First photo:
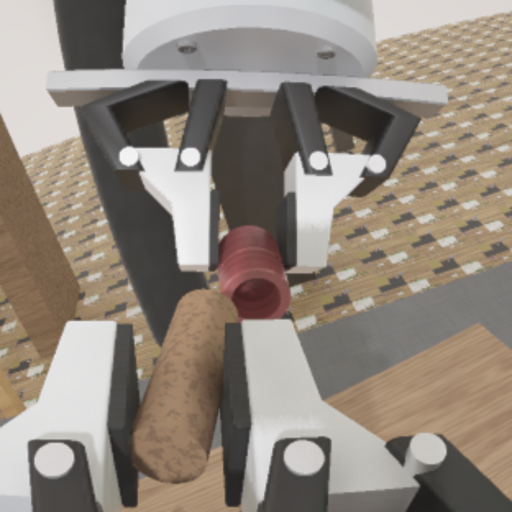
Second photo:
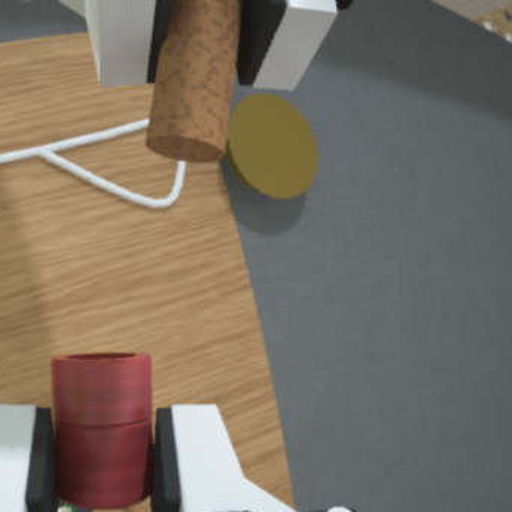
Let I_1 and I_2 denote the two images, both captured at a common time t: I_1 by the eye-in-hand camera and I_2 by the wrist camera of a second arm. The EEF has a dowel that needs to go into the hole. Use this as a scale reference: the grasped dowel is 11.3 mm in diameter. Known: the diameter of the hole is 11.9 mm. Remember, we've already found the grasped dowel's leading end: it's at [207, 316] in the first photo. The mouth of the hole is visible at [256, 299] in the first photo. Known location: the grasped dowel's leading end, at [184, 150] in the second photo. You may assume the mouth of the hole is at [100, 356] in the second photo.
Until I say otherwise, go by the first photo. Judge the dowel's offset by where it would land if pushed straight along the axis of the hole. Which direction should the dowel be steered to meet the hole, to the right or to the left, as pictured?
It should be steered to the right.

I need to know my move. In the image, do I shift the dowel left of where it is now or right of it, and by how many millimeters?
Right of it, 10.4 mm

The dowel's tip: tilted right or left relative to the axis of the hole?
right

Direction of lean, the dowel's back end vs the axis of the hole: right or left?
left

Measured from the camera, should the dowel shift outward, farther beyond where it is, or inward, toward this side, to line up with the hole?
Outward

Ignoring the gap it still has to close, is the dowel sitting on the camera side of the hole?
Yes

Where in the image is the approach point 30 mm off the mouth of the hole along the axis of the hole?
[271, 382]

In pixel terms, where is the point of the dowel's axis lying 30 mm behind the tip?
[172, 434]

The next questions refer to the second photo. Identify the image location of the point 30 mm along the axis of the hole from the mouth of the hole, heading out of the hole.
[95, 176]

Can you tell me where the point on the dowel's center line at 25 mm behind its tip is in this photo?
[205, 5]

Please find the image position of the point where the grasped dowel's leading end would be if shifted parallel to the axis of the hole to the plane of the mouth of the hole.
[192, 362]

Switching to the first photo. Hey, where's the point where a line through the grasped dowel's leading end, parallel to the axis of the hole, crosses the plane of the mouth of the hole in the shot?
[202, 241]
